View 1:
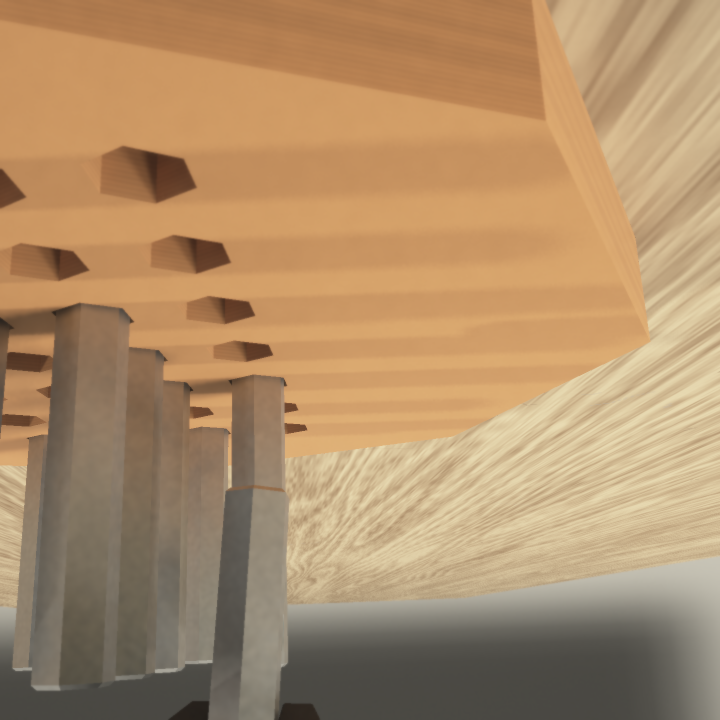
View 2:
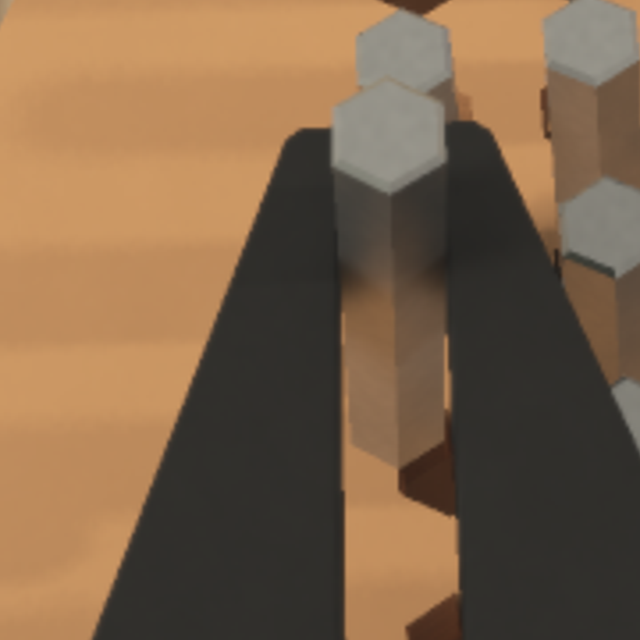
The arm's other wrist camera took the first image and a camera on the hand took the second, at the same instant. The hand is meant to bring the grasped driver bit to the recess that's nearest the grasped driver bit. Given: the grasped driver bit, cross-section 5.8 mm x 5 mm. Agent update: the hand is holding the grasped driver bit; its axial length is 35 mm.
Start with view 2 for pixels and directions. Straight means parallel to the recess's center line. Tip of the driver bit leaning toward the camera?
No
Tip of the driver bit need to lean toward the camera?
Yes
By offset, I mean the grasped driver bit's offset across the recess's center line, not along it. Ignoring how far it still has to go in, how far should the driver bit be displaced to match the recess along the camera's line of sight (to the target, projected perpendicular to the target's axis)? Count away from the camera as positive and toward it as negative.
+3 mm
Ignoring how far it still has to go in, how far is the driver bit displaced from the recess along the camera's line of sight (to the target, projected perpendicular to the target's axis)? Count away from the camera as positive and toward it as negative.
-3 mm
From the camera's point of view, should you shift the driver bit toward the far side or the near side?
The far side
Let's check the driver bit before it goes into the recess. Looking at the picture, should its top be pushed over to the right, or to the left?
Left
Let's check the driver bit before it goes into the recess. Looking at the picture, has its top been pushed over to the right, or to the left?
Right
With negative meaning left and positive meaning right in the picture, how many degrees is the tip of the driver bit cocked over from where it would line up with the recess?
-3°
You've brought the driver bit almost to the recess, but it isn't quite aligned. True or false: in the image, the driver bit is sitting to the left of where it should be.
True
